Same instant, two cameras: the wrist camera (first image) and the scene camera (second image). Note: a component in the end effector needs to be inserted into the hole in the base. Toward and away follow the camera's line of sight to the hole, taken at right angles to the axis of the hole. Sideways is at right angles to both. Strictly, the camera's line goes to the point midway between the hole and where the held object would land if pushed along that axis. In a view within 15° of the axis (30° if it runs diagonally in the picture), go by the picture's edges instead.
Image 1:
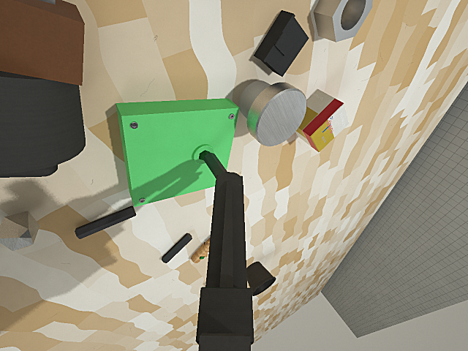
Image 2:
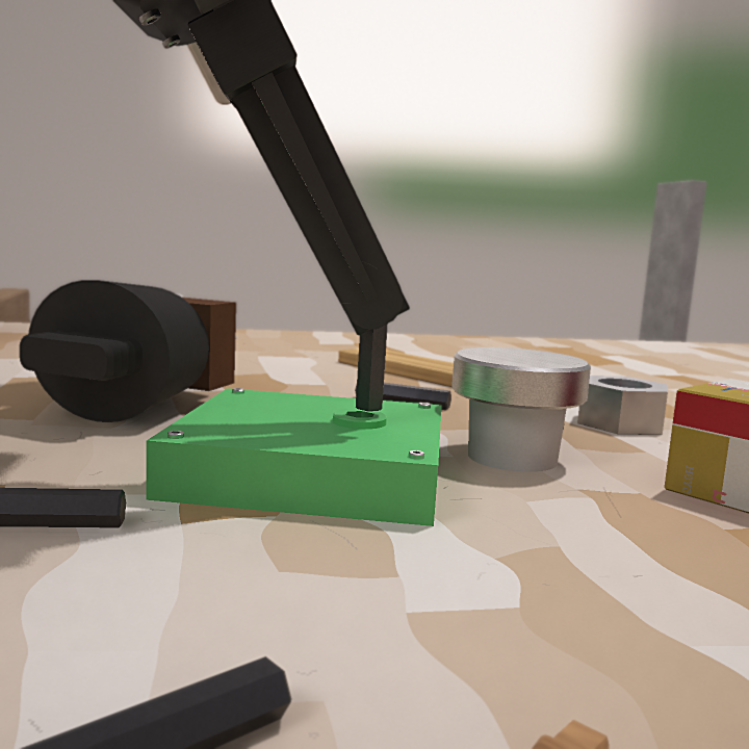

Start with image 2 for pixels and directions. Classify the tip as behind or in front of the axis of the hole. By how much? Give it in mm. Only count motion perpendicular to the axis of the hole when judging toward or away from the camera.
0.3 mm in front
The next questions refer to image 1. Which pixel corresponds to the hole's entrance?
(204, 155)
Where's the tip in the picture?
(208, 156)
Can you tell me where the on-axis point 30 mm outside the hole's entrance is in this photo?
(224, 182)
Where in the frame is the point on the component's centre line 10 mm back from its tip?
(215, 165)
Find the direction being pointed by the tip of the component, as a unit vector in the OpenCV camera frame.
[-0.49, -0.67, 0.55]
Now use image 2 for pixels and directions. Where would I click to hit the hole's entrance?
(359, 414)
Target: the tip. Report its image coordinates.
(368, 407)
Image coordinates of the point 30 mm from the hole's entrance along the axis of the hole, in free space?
(365, 310)
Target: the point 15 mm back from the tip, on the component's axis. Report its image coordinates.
(372, 357)
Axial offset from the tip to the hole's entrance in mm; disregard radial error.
2.2 mm
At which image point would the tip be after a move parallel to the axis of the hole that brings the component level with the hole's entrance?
(368, 415)
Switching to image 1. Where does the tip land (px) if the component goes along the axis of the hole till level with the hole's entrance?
(207, 154)
